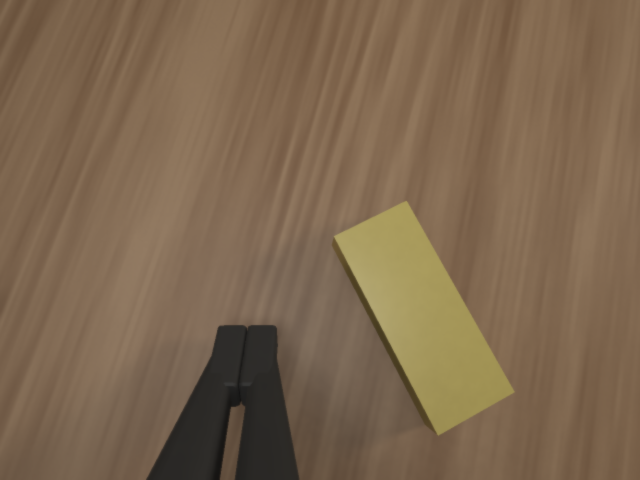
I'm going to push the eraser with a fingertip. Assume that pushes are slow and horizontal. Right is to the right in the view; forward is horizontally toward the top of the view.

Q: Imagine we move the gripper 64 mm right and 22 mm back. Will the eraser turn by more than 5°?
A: Yes
